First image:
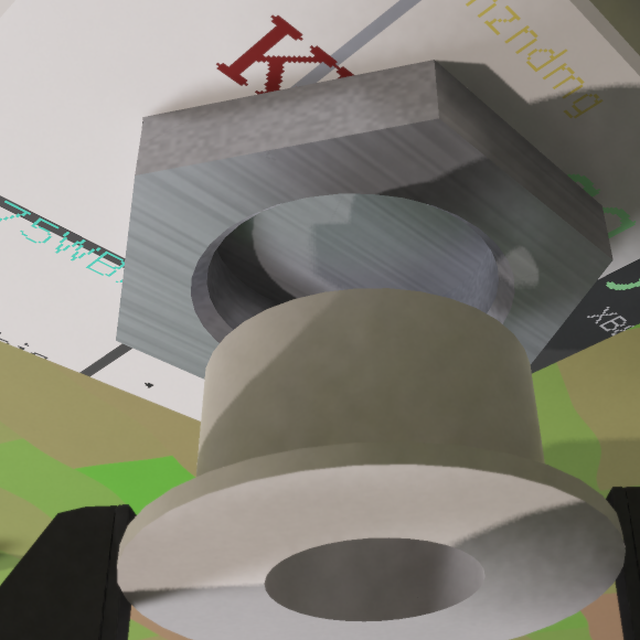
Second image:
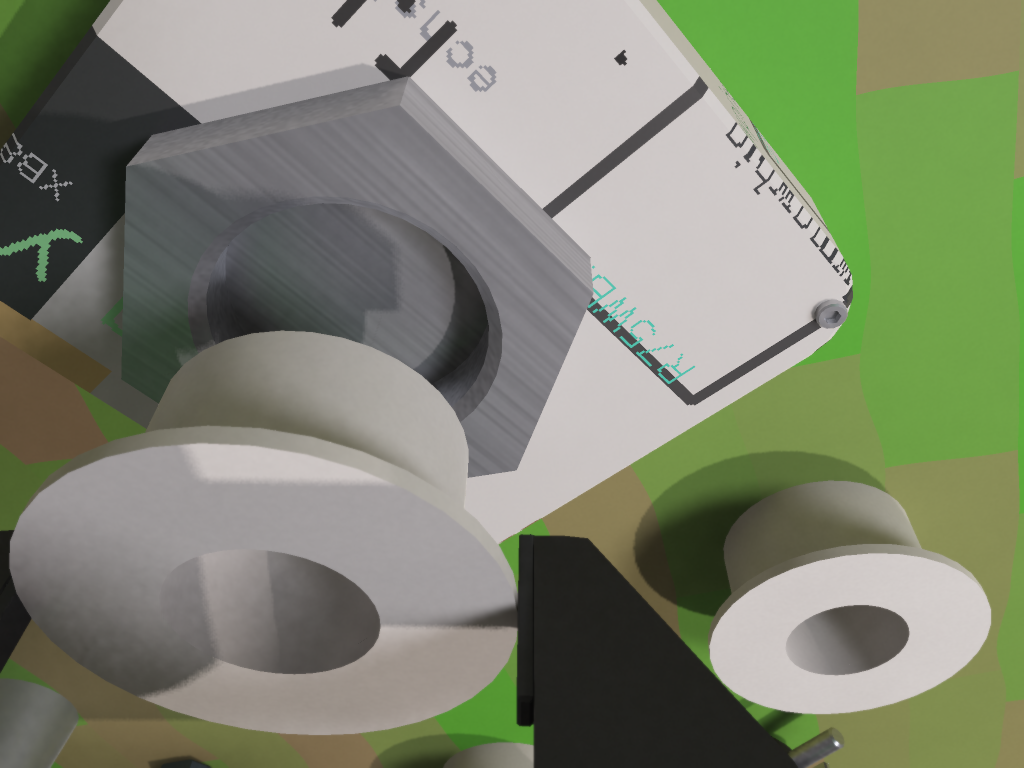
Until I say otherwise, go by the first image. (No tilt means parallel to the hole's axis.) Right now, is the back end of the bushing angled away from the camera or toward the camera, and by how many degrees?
Toward the camera, 2.5 degrees

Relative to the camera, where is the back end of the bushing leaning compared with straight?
Toward the camera

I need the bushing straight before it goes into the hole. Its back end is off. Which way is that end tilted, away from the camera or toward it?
Toward the camera.

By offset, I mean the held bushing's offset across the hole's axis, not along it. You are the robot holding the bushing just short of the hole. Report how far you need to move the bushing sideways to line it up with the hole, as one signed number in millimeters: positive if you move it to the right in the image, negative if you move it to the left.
-1.5 mm

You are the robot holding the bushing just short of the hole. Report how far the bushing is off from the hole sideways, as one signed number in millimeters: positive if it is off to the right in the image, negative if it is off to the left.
+1.5 mm

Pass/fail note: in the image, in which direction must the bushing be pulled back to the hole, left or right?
Left

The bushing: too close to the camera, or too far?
Too close

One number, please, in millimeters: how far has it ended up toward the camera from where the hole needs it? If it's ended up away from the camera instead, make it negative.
+5.0 mm

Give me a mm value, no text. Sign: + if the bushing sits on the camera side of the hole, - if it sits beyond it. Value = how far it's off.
5.0
